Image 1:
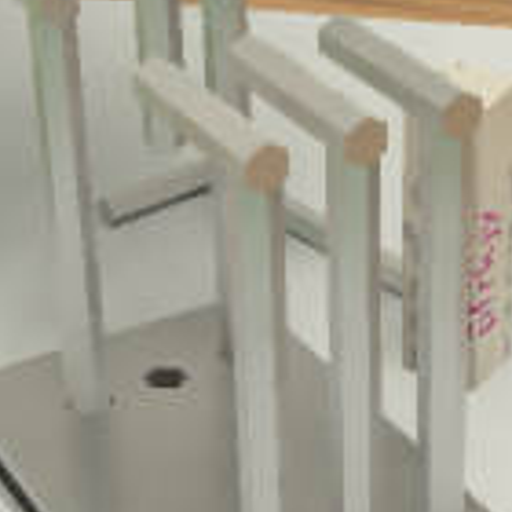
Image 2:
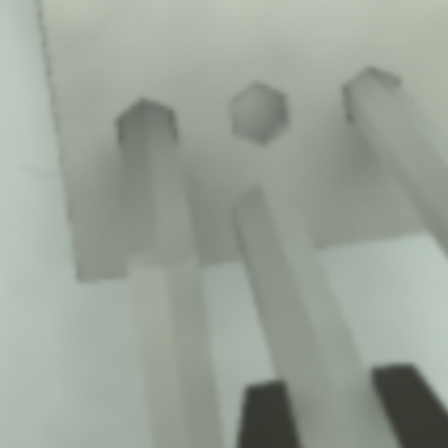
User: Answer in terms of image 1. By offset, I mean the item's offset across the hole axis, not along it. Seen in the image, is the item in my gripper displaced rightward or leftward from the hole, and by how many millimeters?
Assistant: Rightward, 2.8 mm
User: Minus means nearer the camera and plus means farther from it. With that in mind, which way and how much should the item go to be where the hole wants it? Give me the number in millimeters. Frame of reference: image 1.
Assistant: -2.9 mm
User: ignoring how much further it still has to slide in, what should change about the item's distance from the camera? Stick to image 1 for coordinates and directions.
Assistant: make it closer
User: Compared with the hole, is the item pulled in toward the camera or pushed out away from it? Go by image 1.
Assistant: Pushed out
